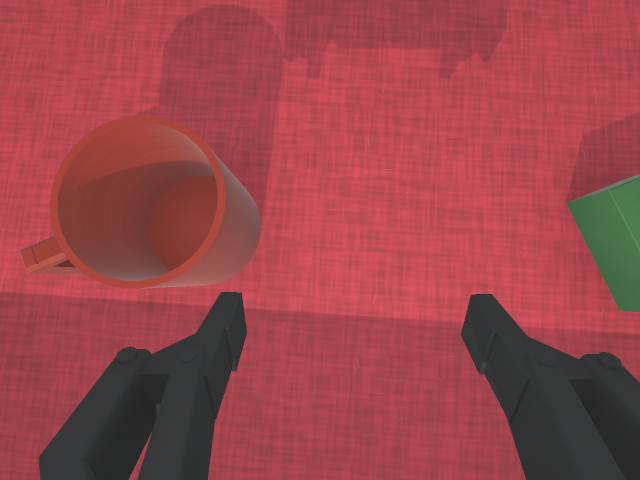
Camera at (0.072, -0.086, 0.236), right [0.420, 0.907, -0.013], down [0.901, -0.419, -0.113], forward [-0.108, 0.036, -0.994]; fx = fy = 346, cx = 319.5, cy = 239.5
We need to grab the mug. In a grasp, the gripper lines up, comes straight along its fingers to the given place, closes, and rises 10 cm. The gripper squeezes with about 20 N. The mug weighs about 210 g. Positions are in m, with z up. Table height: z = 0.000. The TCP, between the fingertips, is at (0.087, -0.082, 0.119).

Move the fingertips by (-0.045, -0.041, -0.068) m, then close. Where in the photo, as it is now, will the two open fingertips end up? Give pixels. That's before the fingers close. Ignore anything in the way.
(169, 256) and (305, 257)

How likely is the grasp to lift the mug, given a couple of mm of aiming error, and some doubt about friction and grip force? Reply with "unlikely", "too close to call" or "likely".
unlikely

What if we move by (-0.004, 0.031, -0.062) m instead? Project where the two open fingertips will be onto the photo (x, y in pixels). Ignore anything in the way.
(324, 268) and (466, 269)

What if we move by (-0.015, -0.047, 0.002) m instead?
(94, 333) and (317, 335)

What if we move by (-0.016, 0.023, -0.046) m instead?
(298, 251) and (454, 252)

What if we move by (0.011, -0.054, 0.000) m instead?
(105, 416) and (330, 419)
